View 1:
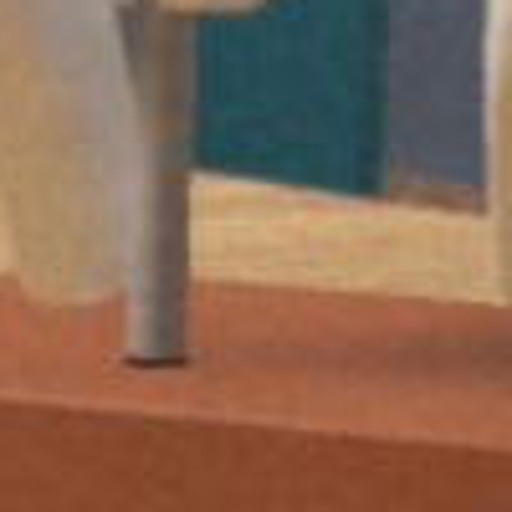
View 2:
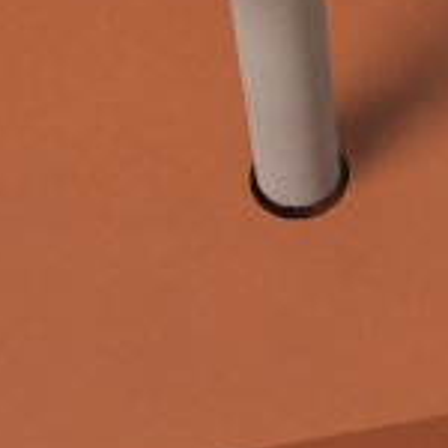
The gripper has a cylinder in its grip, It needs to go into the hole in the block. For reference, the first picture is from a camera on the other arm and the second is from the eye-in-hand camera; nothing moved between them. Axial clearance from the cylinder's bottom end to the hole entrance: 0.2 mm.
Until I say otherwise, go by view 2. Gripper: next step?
It's lined up and straight, so guide it straight in.
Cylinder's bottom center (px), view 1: [156, 360]
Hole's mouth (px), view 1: [156, 361]
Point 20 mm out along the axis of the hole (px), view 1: [162, 154]
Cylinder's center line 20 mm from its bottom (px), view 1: [161, 152]
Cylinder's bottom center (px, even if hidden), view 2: [298, 176]
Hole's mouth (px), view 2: [299, 176]
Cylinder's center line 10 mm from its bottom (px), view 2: [288, 92]
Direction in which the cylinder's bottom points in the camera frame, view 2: [0.00, 0.61, 0.79]
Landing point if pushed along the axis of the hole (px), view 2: [299, 177]
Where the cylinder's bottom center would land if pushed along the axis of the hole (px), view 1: [156, 361]
